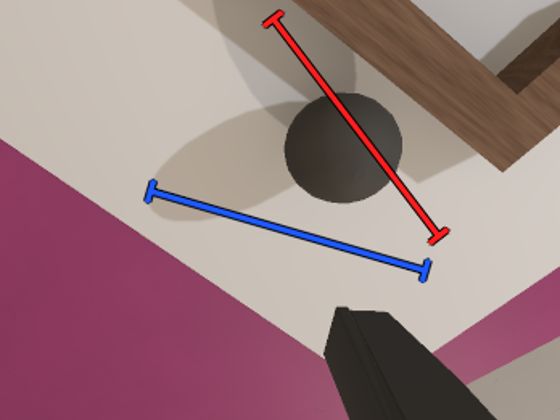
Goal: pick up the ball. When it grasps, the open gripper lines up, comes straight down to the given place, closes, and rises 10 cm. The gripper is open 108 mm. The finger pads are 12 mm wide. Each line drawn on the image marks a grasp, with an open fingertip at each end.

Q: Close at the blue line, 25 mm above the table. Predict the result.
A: The fingers miss it, and close on air.
